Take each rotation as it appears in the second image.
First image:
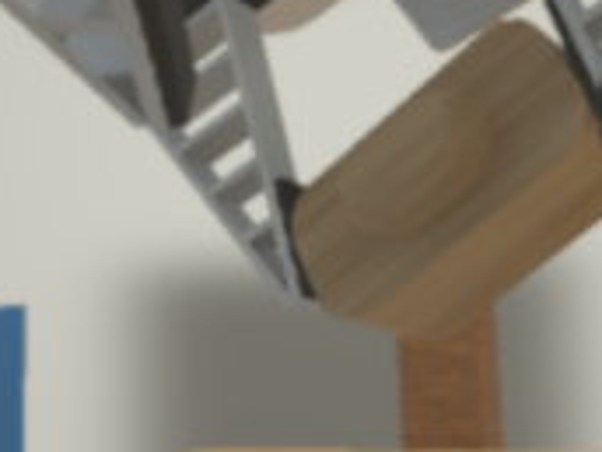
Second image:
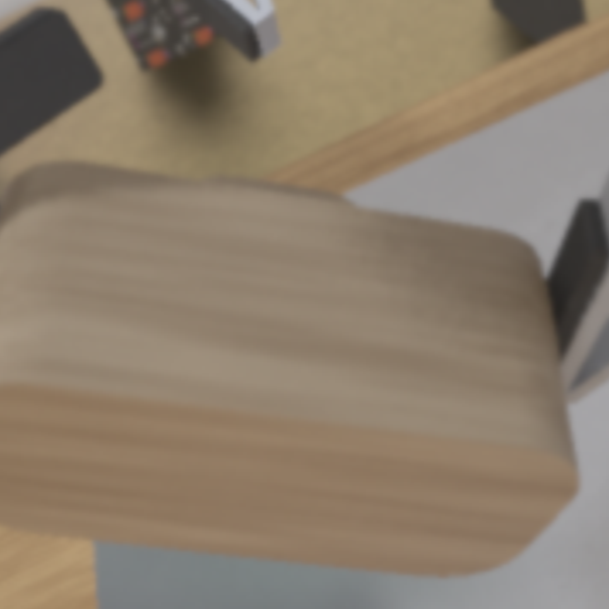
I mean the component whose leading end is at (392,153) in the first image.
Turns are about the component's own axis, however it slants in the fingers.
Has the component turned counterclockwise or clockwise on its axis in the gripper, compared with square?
Clockwise
